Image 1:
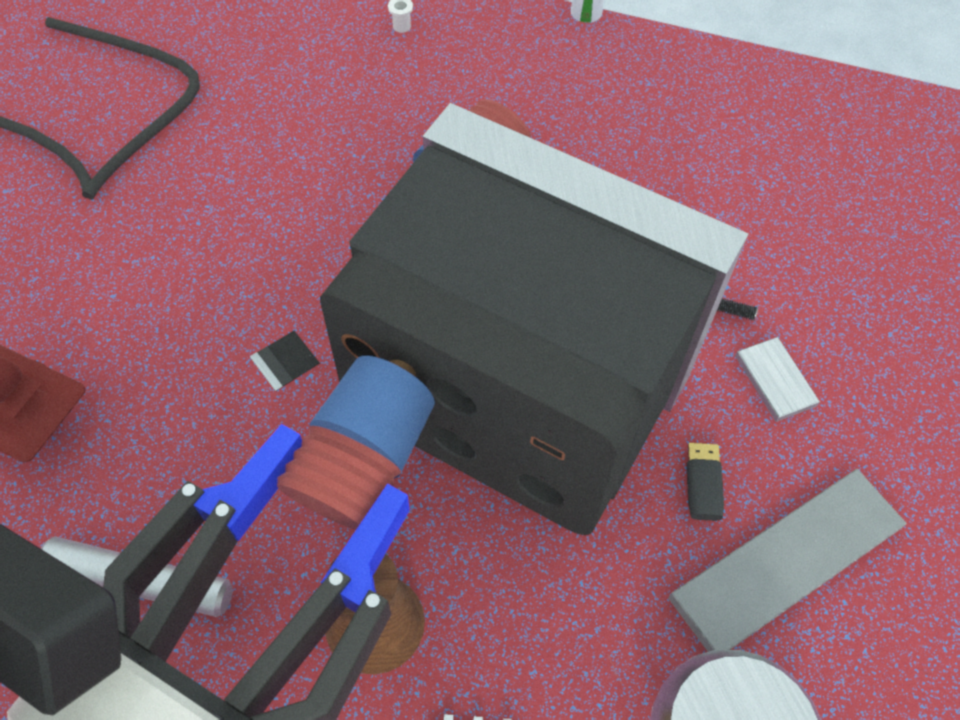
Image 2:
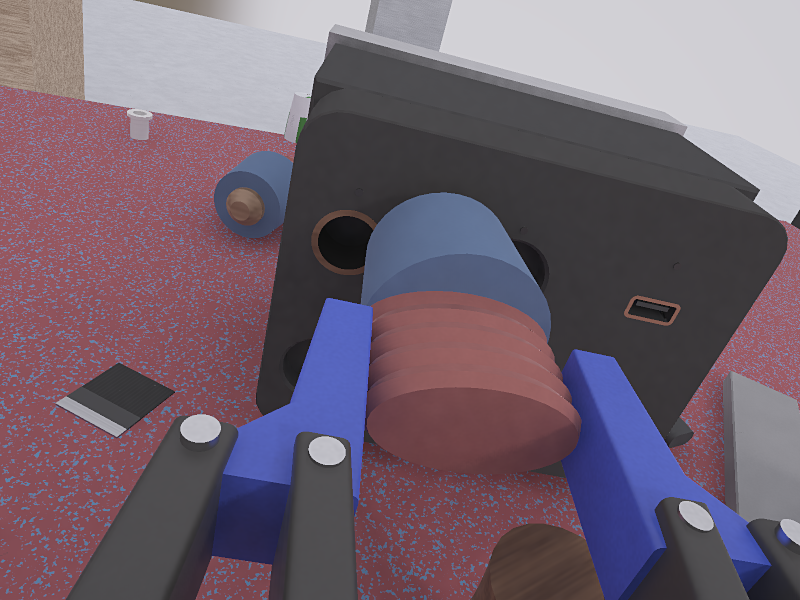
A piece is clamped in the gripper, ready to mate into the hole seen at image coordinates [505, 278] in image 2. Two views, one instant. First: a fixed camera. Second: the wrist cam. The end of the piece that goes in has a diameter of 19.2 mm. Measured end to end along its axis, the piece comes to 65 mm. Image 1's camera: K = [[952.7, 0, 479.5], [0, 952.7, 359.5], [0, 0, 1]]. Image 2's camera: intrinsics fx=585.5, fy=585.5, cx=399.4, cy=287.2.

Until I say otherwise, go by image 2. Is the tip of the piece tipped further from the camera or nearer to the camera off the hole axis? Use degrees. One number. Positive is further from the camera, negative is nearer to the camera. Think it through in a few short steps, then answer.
Tip at [433, 242]
50 mm back along its center line: [461, 372]
If it were straight, that would be at [447, 361]
The difference has a component of 14.1 px further from the camera
At about 4.23 px/mm, that's 14.1 / 4.23 = 3.3 mm
Its tail end leans asin(3.3 / 50) = 4° that way, so its tip points nearer to the camera
Answer: -4
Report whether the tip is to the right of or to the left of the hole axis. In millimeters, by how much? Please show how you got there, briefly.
Tip at [433, 242], hole at [505, 278]
Gap along the axis ≈ 0.5 mm
Pushed straight in, it lands at [433, 241]
Its miss has a component of 61.6 px to the left
Scale that way ≈ 3.8 px/mm
Offset = 61.6 / 3.8 = 16.2 mm
Answer: Left, 16.2 mm
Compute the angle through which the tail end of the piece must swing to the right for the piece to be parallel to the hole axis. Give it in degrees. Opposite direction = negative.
-2
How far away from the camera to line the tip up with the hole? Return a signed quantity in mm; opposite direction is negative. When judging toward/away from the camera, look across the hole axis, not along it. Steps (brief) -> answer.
Image 2: tip at [433, 242], hole at [505, 278]
Image 1: tip at [404, 367], hole at [451, 397]
Let g be the gap along the axis, d the offset away from image 2's camera, and s the offset to the right in image 2
s ≈ -16.2 mm
In image 2 it looks -14.2 mm out along the axis: 0.52 g + 0.85 d + 0.08 s = -14.2
In image 1 it looks 0.6 mm out along the axis: 0.92 g + 0.28 d - 0.27 s = 0.6
Solving: g = 0.6 mm, d = -15.6 mm
Answer: +15.6
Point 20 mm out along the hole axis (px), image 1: [425, 437]
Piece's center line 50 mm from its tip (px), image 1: [340, 473]
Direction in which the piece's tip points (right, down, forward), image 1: [0.44, -0.79, 0.42]
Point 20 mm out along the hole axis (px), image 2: [517, 319]
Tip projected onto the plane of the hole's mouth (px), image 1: [404, 366]
